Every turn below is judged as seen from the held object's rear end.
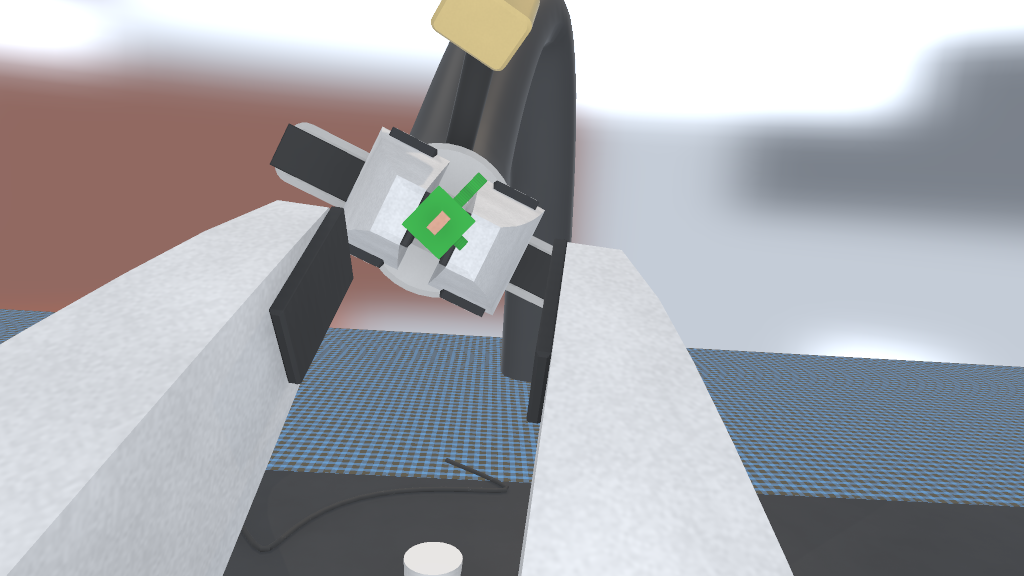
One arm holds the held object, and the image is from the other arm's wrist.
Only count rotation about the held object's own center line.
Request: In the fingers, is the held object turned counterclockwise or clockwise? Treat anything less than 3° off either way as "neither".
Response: counterclockwise
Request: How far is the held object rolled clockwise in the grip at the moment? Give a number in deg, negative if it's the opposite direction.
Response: -18
